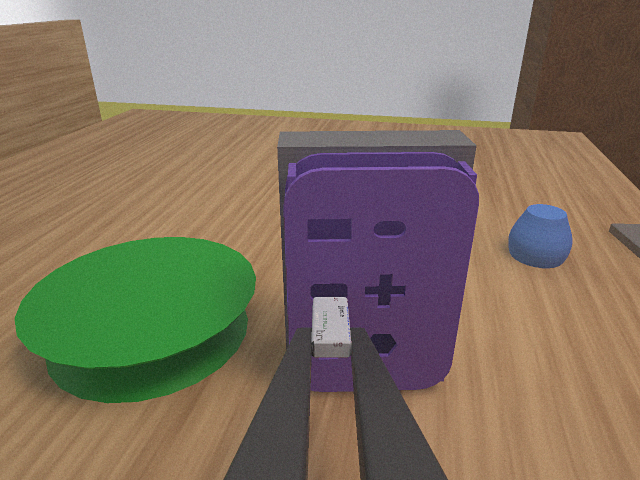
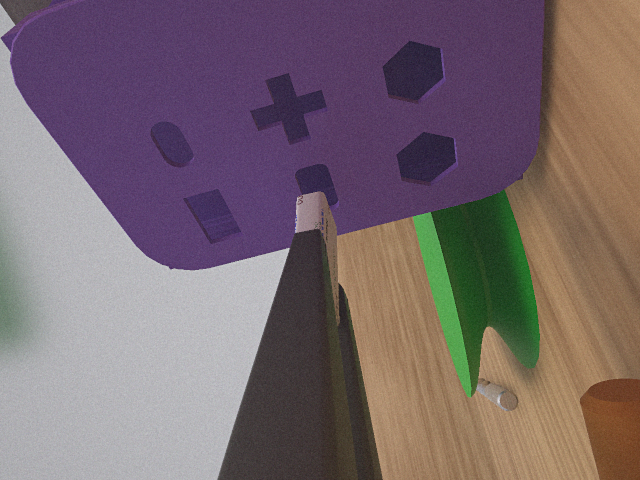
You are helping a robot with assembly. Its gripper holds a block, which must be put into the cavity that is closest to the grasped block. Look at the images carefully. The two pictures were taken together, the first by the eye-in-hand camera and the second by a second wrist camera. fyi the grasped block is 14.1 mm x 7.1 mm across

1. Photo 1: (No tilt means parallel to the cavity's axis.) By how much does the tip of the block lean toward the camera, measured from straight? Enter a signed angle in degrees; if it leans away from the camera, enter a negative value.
-5°

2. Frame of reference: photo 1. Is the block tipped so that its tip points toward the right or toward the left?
Its tip points toward the right.

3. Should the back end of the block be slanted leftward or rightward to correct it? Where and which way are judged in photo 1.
It should be slanted rightward.

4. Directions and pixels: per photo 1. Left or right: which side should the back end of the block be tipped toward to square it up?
Right

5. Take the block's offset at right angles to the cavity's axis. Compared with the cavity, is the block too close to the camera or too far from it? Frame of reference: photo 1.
Too close

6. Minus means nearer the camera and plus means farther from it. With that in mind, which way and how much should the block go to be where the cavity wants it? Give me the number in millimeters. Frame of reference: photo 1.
+0.7 mm

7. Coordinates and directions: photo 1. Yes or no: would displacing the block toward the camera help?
No
